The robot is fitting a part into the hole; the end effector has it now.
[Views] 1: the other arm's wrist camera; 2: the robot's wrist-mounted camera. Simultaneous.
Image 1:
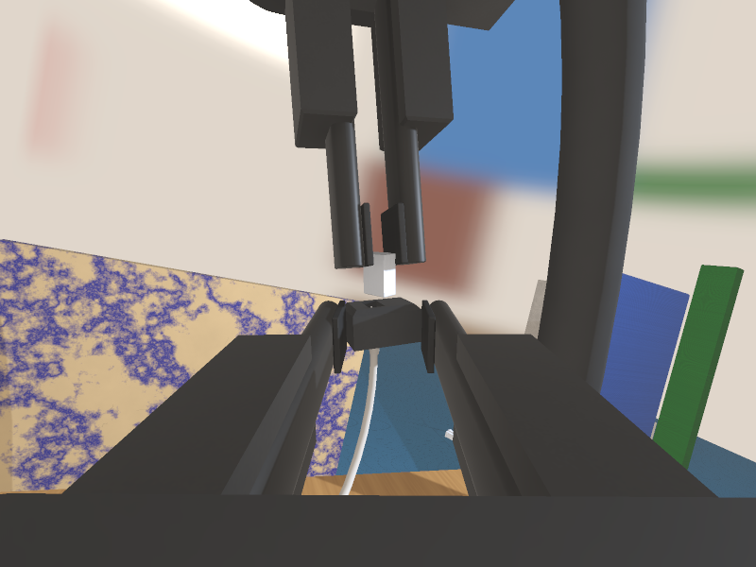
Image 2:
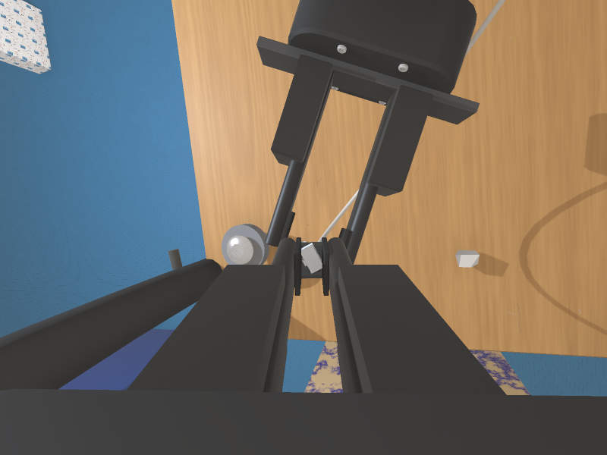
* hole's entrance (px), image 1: (372, 303)
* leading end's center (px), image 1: (379, 294)
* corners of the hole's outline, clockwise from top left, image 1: (360, 302), (376, 300), (385, 306), (368, 307)
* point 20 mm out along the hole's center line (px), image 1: (371, 256)
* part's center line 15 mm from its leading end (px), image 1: (378, 257)
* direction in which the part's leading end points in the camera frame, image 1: [0.02, 0.98, 0.19]
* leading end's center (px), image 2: (311, 254)
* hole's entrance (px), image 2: (314, 262)
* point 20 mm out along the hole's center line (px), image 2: (314, 271)
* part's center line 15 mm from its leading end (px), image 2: (311, 258)
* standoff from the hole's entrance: 5.1 mm
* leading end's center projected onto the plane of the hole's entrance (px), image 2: (311, 252)
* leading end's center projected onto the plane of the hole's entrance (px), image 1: (379, 306)

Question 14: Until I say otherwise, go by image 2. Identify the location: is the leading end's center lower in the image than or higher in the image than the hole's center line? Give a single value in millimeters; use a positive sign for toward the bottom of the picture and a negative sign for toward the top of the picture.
-5.9

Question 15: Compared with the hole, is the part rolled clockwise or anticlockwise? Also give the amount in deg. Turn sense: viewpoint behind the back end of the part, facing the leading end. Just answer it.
anticlockwise, 27°

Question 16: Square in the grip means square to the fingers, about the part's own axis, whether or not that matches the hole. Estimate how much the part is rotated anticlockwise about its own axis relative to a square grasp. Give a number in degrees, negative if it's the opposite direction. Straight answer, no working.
28

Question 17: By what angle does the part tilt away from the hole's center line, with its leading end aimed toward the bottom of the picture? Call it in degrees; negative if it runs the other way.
2
